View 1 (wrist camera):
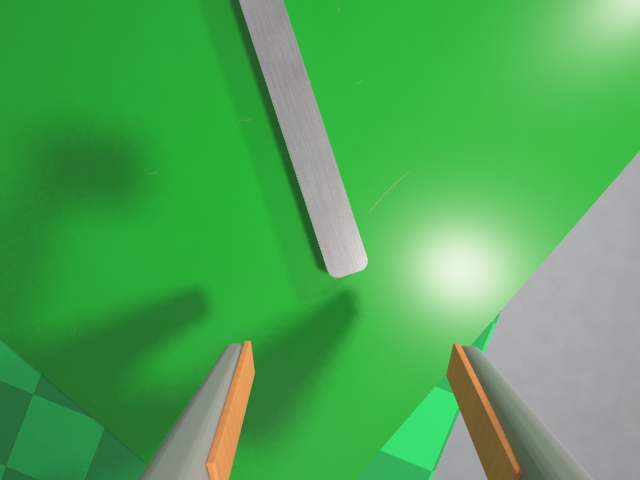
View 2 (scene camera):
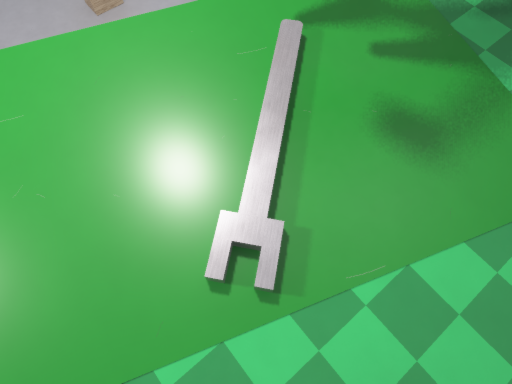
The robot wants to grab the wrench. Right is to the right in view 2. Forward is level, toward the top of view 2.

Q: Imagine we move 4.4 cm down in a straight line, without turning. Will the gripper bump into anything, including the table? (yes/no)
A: no
